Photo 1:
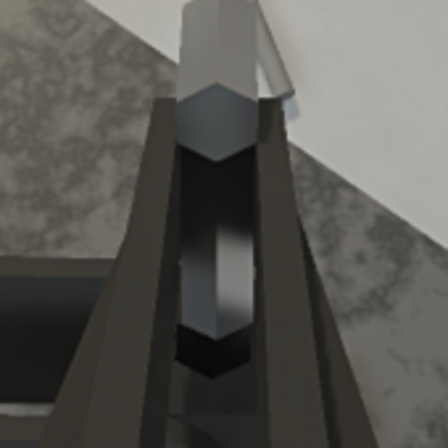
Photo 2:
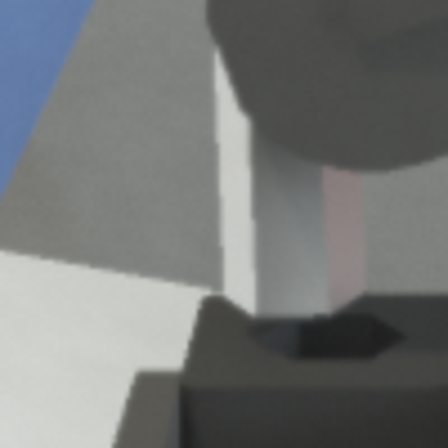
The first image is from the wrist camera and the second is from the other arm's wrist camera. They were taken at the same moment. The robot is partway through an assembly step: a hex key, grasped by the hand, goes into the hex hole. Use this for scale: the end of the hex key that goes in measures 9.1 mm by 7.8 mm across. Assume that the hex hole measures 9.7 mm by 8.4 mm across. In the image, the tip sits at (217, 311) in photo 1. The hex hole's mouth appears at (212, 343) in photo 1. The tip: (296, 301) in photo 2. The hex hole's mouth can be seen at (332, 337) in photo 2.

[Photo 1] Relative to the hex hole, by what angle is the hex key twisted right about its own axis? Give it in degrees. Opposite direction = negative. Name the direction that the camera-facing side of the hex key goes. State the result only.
0

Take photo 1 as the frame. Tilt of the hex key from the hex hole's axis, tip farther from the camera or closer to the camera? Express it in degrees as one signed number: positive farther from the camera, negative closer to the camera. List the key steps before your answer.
If it were straight, the hex key would be seen about 44° from end-on
It's seen about 46° from end-on
Its tail end leans 46 - 44 = 2° farther from the camera, so its tip points closer to the camera
So: -2

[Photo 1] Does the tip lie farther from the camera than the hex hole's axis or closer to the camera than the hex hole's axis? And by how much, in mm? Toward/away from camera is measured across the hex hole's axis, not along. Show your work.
Photo 1: tip at (217, 311), hex hole at (212, 343)
Photo 2: tip at (296, 301), hex hole at (332, 337)
Let g be the gap along the axis, d the offset away from photo 1's camera, and s the offset to the right in photo 1
s ≈ 0.4 mm
In photo 1 it looks 3.2 mm out along the axis: 0.68 g + 0.74 d = 3.2
In photo 2 it looks 2.2 mm out along the axis: 0.94 g + 0.01 d + 0.33 s = 2.2
Solving: g = 2.2 mm, d = 2.3 mm
So: farther, 2.3 mm
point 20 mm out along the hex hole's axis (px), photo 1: (216, 199)
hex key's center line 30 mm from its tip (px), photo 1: (218, 84)
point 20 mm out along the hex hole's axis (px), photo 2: (331, 25)
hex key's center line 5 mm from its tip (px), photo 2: (292, 224)
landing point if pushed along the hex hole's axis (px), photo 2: (296, 335)
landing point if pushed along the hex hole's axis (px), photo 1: (216, 325)
